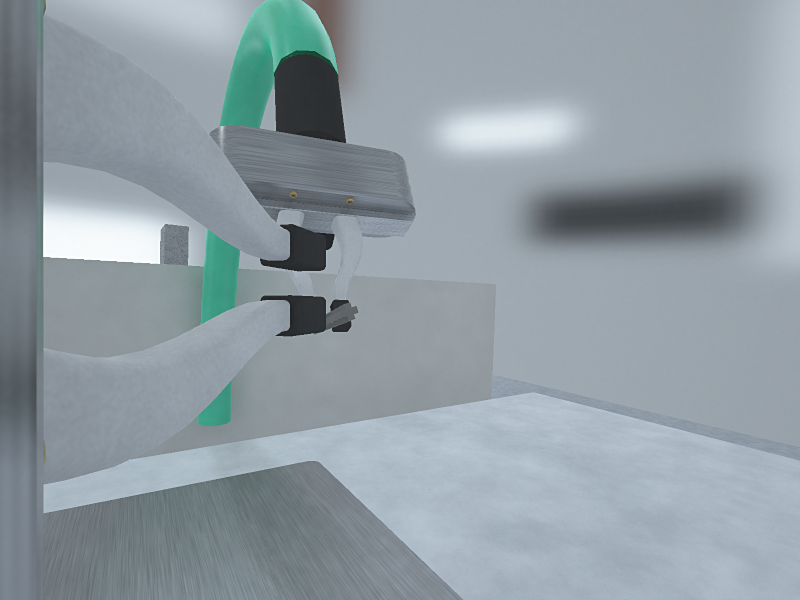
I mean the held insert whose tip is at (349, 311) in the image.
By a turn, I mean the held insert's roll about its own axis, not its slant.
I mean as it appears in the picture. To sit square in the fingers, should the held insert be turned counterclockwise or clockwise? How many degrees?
Clockwise, 17 deg
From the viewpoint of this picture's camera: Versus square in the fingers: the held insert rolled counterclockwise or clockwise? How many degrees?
Counterclockwise, 17 deg
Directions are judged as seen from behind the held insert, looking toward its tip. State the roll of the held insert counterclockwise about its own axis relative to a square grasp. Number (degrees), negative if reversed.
-17
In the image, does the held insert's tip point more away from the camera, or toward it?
Toward
